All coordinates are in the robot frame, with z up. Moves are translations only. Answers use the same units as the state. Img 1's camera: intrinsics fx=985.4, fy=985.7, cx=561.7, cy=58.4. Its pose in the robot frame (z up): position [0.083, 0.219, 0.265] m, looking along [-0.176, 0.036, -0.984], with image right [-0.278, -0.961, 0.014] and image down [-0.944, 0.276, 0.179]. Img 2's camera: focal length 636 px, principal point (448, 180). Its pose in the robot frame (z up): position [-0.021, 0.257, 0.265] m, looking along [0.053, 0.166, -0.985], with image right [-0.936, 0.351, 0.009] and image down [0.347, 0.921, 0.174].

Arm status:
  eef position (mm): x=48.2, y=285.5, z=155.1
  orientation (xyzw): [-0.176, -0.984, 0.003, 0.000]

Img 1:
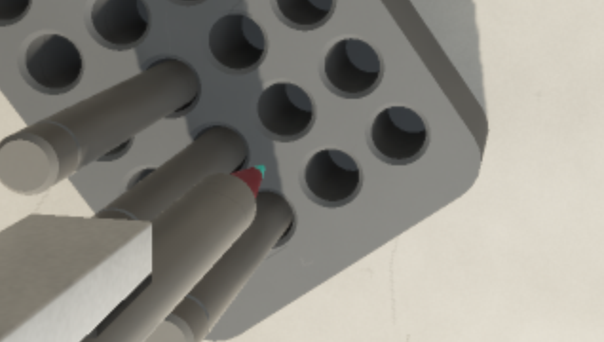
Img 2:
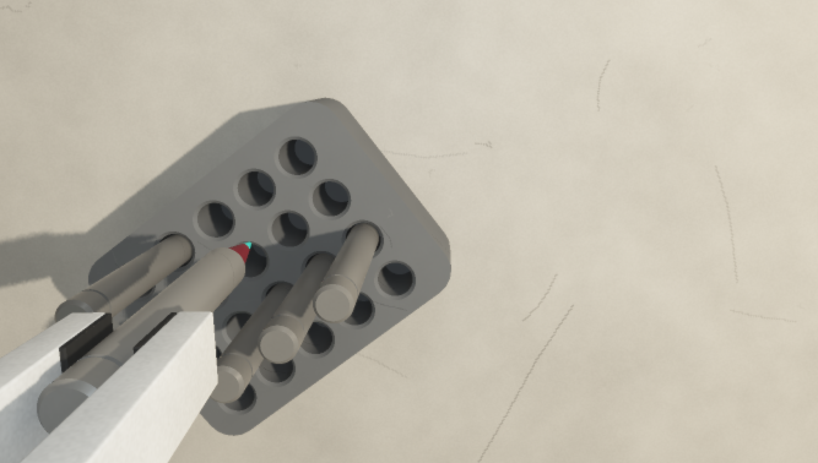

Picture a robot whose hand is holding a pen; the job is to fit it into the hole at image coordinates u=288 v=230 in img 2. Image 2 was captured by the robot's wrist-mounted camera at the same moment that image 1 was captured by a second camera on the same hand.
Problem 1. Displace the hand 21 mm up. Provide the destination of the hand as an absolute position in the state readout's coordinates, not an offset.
x=48.2, y=285.5, z=176.1
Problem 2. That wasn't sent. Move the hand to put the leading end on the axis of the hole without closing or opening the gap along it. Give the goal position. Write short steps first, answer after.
Now at x=48.2, y=285.5, z=155.1
Move by x=2.4, y=7.3, z=0.0
x: 48.2 + 2.4 = 50.6
y: 285.5 + 7.3 = 292.8
z: 155.1 + 0.0 = 155.1
Final answer: x=50.6, y=292.8, z=155.1
